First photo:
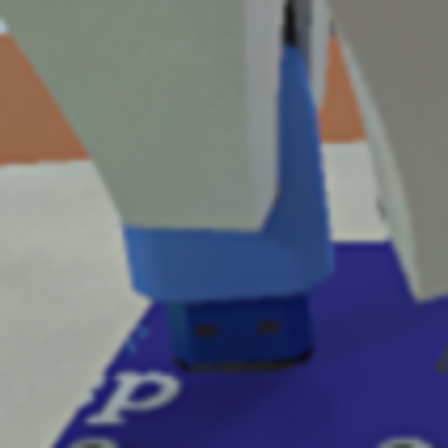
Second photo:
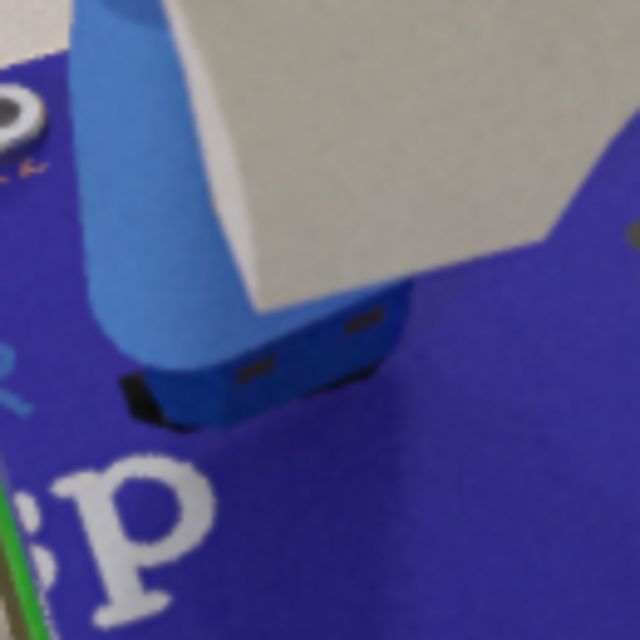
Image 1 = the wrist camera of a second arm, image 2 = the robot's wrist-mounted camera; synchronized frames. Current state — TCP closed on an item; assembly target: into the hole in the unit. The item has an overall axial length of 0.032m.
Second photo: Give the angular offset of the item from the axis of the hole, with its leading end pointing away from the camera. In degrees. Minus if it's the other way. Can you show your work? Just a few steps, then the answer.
If it were straight, the item would be seen about 41° from end-on
It's seen about 36° from end-on
Its top leans 41 - 36 = 5° nearer to the camera, so its leading end points further from the camera
Answer: +5
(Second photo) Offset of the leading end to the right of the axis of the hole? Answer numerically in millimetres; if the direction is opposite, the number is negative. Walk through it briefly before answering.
Leading end at (288, 363), hole at (263, 371)
Gap along the axis ≈ 1.7 mm
Pushed straight in, it lands at (291, 385)
Its miss has a component of 25.6 px to the right
Scale that way ≈ 19.35 px/mm
Offset = 25.6 / 19.35 = 1.3 mm
Answer: +1.3
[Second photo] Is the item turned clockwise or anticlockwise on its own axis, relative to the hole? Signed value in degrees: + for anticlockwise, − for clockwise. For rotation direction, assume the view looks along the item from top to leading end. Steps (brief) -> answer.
Across its leading end, its midline runs from (167, 419) to (406, 310)
Matched to the hole, that would run from (157, 398) to (417, 330)
So it's rolled about 11° anticlockwise
Answer: +11
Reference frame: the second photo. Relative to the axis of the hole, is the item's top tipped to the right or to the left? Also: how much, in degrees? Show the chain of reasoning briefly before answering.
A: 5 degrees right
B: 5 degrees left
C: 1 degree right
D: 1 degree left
Leading end at (288, 363)
10 mm back along its center line: (288, 241)
If it were straight, that would be at (270, 229)
The difference has a component of 15.9 px to the right
At about 20.61 px/mm, that's 15.9 / 20.61 = 0.8 mm
Its top leans asin(0.8 / 10) = 5° that way, so its leading end points to the left
Answer: A
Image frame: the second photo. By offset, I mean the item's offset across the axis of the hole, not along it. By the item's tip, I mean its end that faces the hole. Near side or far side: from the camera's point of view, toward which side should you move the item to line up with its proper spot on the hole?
Far side
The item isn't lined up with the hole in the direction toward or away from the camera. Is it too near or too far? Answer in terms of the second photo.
Too near
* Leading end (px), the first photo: (244, 351)
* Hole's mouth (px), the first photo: (241, 359)
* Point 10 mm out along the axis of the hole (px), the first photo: (226, 271)
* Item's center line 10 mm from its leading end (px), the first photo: (232, 267)
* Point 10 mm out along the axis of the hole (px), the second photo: (244, 238)
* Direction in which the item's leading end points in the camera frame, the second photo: [-0.01, 0.65, 0.76]
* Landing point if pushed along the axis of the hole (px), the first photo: (246, 366)
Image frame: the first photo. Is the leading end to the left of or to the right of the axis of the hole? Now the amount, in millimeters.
0.5 mm right
